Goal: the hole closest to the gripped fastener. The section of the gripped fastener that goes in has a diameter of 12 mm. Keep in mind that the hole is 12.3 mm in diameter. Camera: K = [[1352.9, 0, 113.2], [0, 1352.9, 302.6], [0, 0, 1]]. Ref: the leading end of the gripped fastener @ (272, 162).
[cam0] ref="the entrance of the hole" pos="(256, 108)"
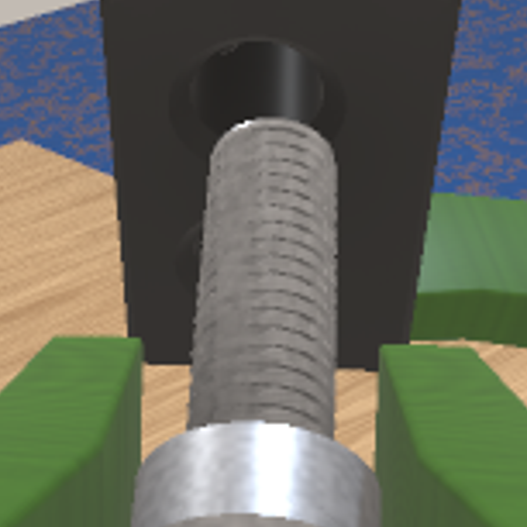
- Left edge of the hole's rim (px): (189, 108)
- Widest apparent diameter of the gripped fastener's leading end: 123 px
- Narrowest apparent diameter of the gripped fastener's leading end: 89 px
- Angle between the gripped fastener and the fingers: 38°
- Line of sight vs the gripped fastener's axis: 43°
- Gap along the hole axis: 1.9 mm
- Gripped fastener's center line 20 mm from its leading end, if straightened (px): (270, 322)
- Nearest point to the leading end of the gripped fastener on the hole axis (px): (256, 121)
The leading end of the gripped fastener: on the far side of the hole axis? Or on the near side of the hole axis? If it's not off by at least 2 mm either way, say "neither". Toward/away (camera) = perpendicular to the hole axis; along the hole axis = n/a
Far side
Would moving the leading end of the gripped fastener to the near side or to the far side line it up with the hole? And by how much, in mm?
4.9 mm to the near side
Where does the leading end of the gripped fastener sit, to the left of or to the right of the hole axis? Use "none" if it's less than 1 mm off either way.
Right
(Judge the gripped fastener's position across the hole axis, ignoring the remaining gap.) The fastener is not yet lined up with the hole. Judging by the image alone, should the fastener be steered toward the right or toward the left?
Toward the left
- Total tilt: 2°
